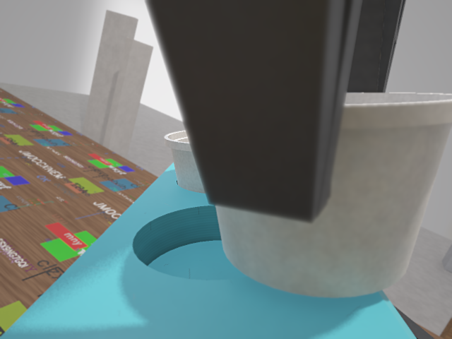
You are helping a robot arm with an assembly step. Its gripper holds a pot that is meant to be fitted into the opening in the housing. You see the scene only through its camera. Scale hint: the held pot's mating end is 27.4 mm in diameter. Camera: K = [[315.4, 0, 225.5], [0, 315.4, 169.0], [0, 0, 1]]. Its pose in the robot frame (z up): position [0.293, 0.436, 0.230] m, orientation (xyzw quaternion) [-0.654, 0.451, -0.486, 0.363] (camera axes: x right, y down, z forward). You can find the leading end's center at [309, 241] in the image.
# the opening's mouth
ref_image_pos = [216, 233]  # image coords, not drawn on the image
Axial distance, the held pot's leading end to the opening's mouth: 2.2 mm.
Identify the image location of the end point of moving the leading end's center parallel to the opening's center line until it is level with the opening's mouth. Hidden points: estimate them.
[308, 254]

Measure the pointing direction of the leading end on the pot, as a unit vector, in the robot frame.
[0.02, -0.34, -0.94]

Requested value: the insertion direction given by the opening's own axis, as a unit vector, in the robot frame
[0.00, -0.33, -0.94]

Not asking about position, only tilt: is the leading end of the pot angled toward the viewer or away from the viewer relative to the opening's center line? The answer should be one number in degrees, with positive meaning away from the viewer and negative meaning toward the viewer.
1

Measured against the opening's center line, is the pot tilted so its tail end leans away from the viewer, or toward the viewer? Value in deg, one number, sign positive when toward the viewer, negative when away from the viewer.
1

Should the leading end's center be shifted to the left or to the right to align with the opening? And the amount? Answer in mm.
left, 15.8 mm

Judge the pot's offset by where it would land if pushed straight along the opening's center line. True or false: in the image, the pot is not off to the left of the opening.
True

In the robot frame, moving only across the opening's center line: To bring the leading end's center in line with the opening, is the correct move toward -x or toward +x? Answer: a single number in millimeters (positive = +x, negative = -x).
6.4

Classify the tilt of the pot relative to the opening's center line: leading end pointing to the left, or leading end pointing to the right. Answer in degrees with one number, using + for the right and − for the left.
0

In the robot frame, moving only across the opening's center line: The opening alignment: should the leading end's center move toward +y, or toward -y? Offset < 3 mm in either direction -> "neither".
+y

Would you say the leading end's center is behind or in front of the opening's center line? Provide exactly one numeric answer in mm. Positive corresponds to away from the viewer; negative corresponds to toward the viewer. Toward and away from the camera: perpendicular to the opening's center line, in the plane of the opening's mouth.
-6.6

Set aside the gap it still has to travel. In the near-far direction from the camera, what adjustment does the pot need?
Move it farther from the camera.
